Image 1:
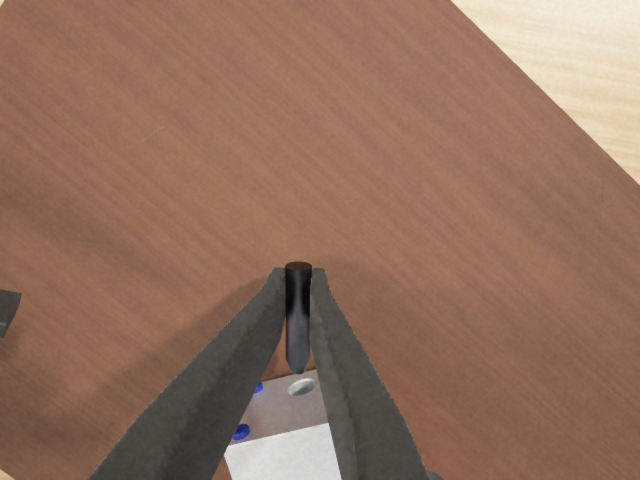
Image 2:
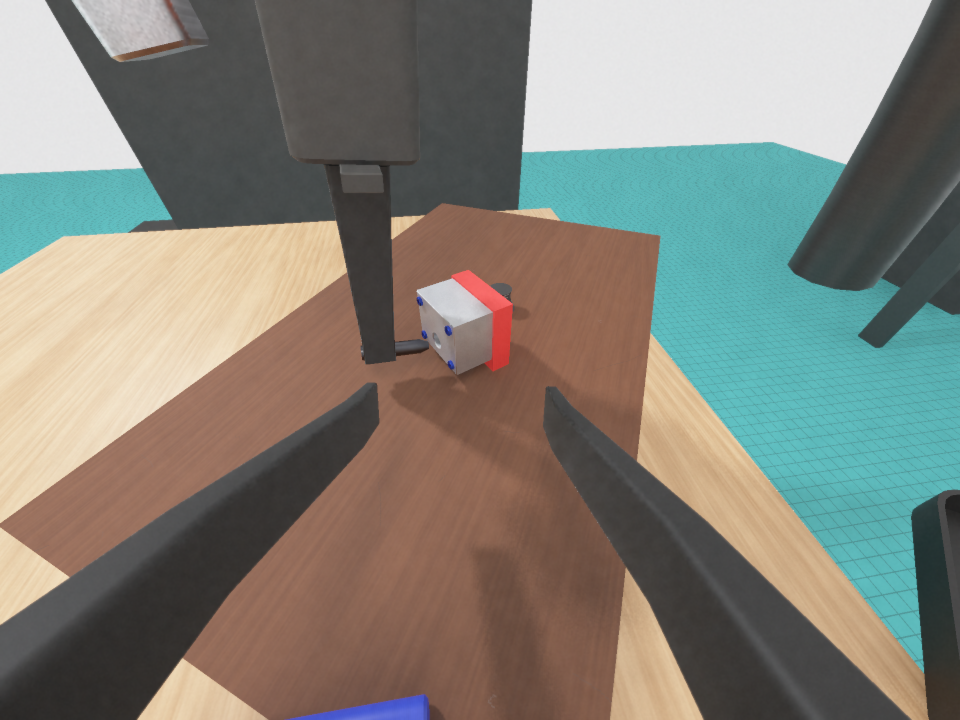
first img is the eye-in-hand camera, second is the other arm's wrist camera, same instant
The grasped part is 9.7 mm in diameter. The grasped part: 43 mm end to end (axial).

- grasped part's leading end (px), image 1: (297,370)
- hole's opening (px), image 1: (302,386)
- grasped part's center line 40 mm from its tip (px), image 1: (298,274)
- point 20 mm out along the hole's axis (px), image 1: (288,340)
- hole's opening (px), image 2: (436,340)
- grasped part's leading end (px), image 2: (428,345)
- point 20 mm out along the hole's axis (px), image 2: (409,351)
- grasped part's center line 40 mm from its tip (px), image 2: (366,352)
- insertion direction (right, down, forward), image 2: [0.84, -0.37, 0.40]
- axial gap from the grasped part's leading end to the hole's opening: 6.5 mm
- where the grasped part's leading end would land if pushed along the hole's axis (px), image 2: (436,341)
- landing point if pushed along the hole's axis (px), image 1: (302,385)
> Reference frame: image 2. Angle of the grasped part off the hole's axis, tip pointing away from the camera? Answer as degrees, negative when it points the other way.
-8
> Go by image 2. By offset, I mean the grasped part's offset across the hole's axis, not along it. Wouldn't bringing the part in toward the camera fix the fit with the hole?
Yes
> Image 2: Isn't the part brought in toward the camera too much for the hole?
No
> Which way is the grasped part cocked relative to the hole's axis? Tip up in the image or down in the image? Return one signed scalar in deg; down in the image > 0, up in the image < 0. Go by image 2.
15
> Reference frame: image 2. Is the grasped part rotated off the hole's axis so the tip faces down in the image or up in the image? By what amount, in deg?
down, 15°
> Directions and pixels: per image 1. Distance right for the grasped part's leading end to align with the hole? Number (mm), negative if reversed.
-0.2
